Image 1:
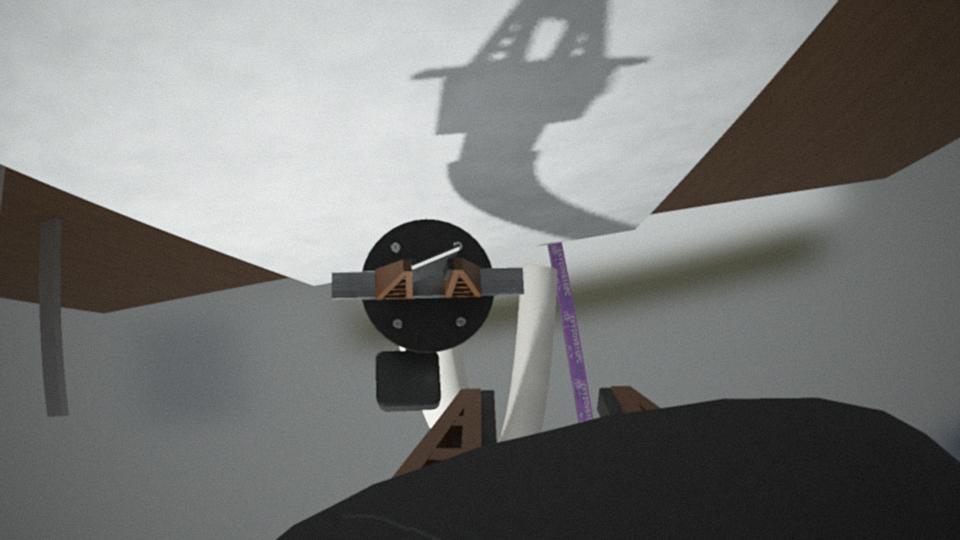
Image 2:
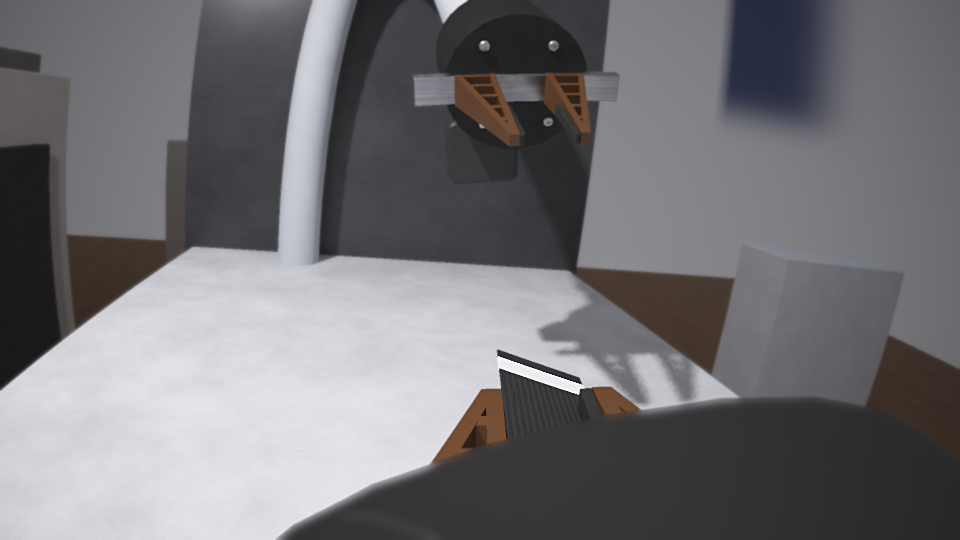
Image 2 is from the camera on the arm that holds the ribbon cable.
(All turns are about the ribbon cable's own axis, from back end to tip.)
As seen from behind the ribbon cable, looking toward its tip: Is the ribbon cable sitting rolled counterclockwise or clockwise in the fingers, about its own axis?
clockwise
